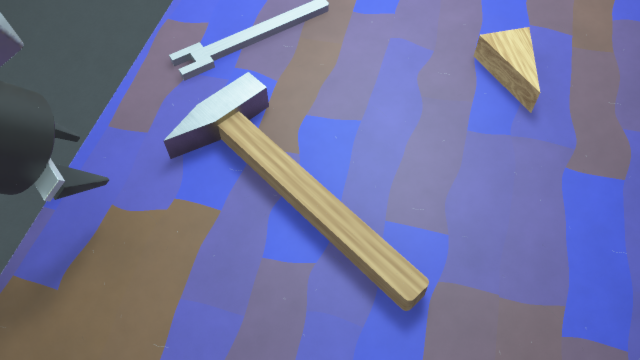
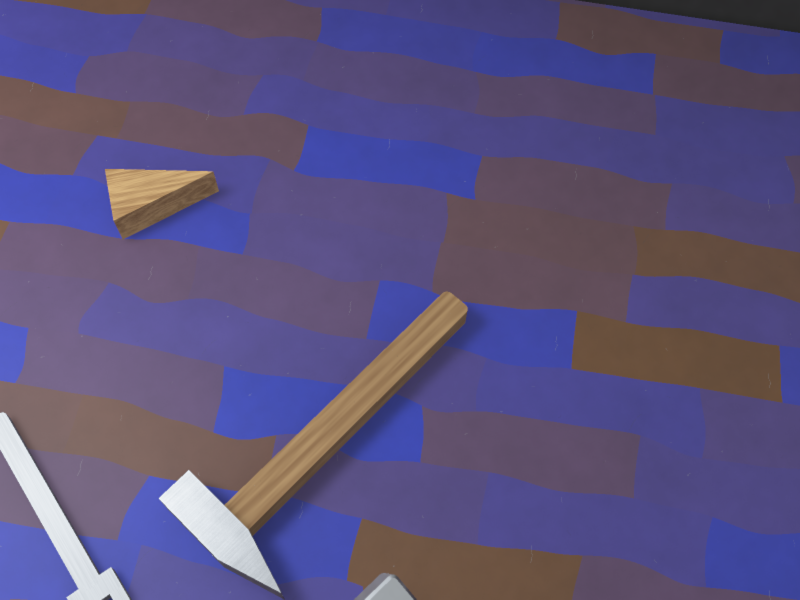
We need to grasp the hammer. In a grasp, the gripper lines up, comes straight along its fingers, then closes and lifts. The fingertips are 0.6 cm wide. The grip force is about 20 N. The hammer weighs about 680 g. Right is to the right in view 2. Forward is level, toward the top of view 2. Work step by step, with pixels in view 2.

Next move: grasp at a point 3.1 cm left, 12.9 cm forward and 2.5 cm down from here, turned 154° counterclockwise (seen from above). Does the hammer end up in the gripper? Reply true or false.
Open fingertips: (252, 504) and (326, 483)
Their height above the table: 1.4 cm
Way in: a finger hits the hammer at (245, 492).
Answer: false
